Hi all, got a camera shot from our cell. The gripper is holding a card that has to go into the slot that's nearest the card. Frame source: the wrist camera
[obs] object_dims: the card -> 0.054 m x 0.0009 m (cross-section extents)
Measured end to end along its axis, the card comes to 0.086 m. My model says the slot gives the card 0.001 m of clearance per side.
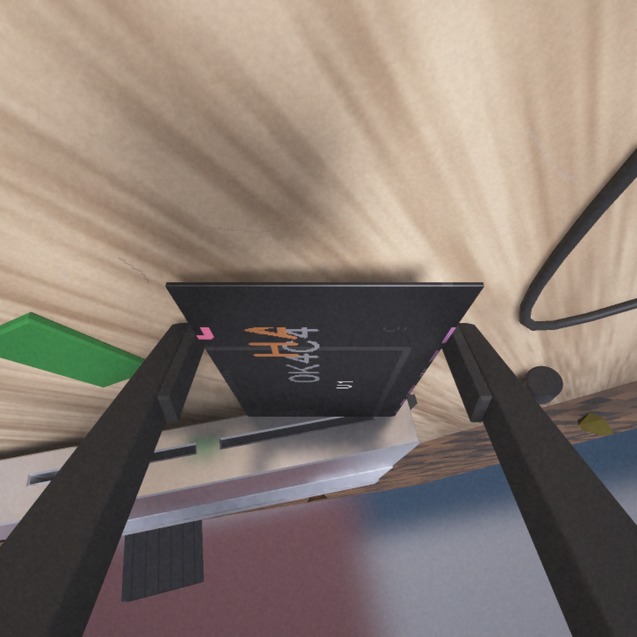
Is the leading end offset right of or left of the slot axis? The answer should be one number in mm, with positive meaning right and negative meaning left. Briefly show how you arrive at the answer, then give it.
Leading end at [321, 415], slot at [298, 429]
Gap along the axis ≈ 0.2 mm
Pushed straight in, it lands at [321, 415]
Its miss has a component of 22.4 px right
Scale that way ≈ 2.73 px/mm
Offset = 22.4 / 2.73 = 8.2 mm
So: +8.2

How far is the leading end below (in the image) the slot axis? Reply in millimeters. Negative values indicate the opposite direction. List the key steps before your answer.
Leading end at [321, 415], slot at [298, 429]
Gap along the axis ≈ 0.2 mm
Pushed straight in, it lands at [321, 415]
Its miss has a component of 13.5 px up in the image
Scale that way ≈ 2.75 px/mm
Offset = 13.5 / 2.75 = 4.9 mm
So: -4.9

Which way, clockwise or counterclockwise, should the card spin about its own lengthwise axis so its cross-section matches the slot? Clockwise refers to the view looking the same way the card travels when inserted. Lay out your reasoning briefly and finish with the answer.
Across its leading end, its midline runs from [252, 415] to [390, 415]
Matched to the slot, that would run from [252, 428] to [388, 402]
So it's rolled about 11° clockwise
So: Counterclockwise

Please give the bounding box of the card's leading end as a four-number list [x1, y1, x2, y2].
[251, 414, 390, 416]

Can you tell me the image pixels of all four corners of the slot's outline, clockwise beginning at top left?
[221, 439], [372, 411], [374, 418], [221, 447]

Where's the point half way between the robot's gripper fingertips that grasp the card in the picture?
[323, 332]

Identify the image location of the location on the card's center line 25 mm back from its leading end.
[321, 394]

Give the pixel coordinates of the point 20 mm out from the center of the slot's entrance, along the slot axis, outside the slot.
[295, 414]

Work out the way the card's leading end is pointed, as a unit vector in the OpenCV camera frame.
[0.00, 0.49, 0.87]

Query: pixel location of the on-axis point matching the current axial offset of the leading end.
[298, 428]
